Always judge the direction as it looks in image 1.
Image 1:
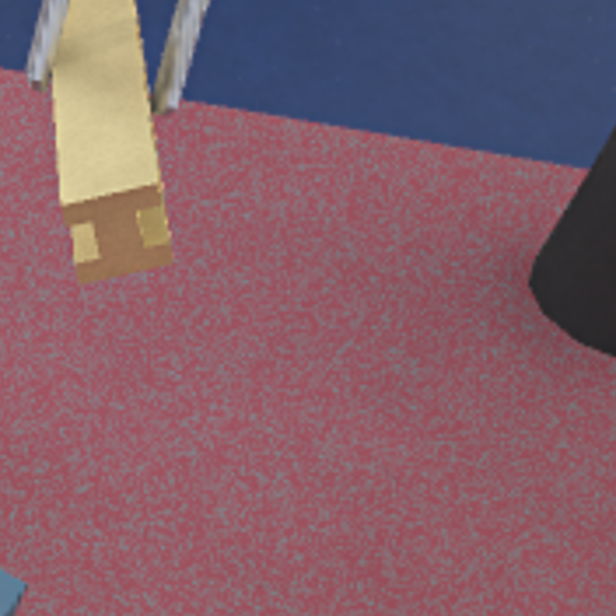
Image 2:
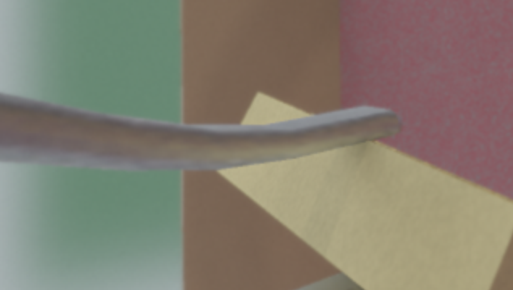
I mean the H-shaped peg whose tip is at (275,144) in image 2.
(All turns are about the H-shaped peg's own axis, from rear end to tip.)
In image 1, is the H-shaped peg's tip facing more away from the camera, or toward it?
Toward
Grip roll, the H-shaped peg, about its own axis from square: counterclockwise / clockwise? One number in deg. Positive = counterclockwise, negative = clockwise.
28
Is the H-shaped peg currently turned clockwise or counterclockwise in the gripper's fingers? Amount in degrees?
28 degrees counterclockwise
